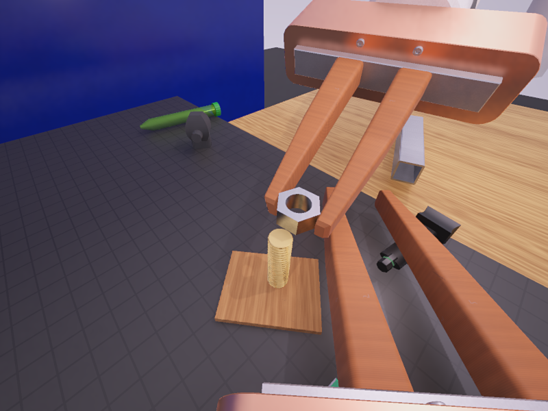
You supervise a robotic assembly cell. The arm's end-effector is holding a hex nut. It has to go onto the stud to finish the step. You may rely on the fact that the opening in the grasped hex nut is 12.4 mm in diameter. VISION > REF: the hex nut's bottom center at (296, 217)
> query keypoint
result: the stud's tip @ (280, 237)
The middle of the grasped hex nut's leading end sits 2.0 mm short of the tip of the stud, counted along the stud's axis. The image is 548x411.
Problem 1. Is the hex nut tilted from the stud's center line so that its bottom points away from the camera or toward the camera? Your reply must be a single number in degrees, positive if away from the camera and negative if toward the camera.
3

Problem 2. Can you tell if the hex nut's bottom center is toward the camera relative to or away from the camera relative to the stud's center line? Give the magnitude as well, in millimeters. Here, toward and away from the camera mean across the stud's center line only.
away, 12 mm

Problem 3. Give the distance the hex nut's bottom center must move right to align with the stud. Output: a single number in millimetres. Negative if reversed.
-7

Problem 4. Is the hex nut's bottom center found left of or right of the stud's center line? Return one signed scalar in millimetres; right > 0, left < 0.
7
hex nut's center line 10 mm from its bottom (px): (298, 203)
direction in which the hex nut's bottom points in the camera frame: [0.00, 0.68, 0.73]
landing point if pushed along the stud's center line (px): (296, 220)
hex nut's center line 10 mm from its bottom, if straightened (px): (298, 202)
